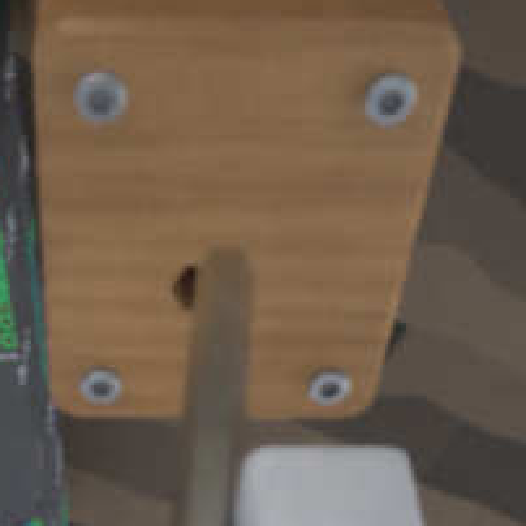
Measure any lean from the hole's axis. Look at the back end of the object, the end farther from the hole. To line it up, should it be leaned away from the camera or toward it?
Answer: Toward it

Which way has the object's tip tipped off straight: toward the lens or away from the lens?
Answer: Toward the lens, by 4°.

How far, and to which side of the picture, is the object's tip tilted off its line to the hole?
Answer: 7° to the right

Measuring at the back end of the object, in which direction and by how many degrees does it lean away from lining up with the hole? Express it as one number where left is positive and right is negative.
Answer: +7°

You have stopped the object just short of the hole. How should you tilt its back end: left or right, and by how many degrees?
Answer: Right, 7°

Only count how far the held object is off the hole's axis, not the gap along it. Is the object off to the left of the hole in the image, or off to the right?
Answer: It's off to the right.

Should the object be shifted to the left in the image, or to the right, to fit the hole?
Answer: It should be shifted to the left.

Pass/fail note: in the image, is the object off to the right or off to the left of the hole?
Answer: Off to the right

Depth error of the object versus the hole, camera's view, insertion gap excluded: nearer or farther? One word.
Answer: nearer

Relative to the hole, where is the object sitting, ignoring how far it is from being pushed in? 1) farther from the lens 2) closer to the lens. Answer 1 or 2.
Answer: 2

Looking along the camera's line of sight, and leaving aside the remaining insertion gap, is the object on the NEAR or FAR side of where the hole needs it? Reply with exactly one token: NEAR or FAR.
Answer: NEAR
